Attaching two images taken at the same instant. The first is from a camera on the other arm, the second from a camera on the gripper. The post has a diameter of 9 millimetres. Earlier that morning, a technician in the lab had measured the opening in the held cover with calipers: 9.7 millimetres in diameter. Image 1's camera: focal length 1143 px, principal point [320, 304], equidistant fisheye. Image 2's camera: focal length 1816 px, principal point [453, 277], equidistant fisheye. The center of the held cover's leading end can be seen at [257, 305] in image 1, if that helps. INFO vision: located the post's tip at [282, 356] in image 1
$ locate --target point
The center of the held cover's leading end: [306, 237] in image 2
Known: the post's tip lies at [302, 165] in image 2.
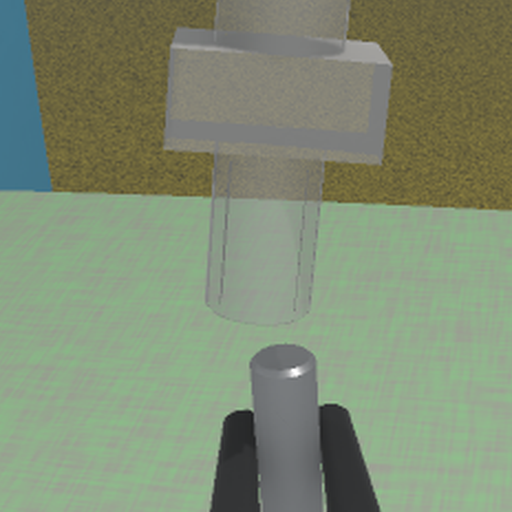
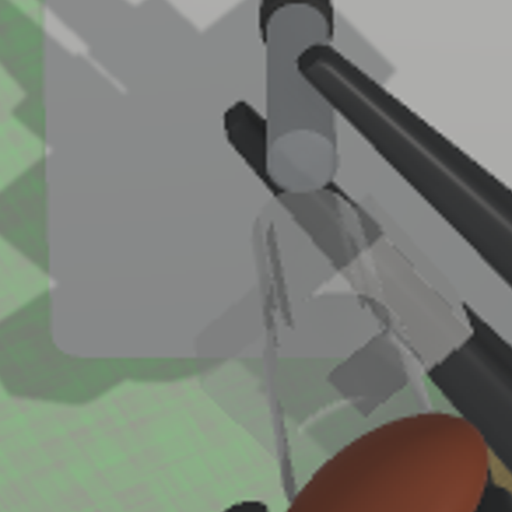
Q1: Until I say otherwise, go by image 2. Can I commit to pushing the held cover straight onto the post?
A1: Not yet. Tilt the held cover's back end 4° left and 7° to the far side, pivoting on its leading end. Move the held cover 5 mm to the near side. Then push it straight on.
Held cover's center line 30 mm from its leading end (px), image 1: [277, 72]
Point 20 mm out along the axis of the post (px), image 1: [273, 217]
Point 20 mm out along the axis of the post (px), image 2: [305, 246]
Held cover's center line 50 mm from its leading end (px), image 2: [356, 436]
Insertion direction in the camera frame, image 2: [-0.09, -0.52, 0.85]
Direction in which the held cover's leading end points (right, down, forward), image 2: [-0.17, -0.40, 0.90]
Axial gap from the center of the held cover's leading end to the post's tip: 10 mm
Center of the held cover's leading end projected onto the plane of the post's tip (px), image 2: [304, 198]
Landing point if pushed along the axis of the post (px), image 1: [262, 372]
